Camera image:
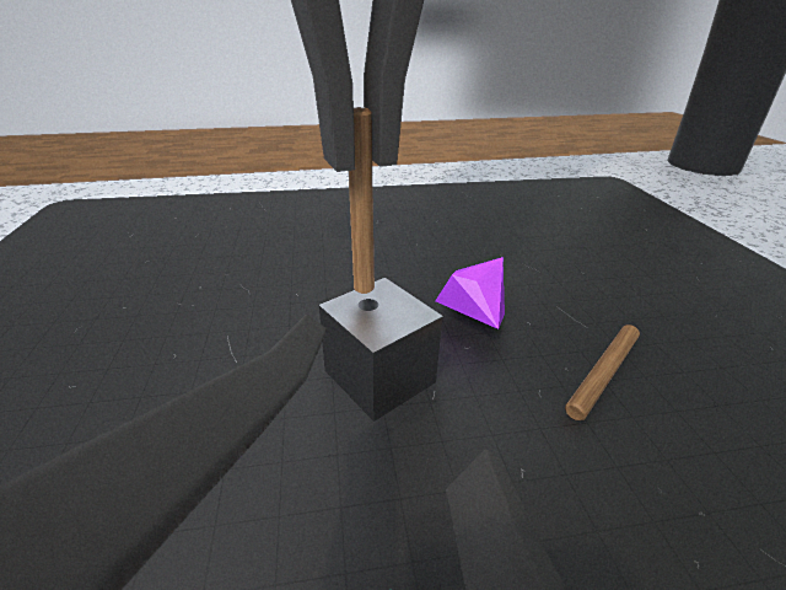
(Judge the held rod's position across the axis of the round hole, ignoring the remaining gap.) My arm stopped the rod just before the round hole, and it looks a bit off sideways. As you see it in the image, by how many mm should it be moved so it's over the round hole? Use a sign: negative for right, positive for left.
-2 mm
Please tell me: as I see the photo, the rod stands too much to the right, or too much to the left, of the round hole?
Too much to the left
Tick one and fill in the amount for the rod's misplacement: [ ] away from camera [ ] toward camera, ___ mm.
Away from camera, 4 mm
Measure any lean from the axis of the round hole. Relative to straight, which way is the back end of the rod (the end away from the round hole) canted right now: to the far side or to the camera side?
Camera side
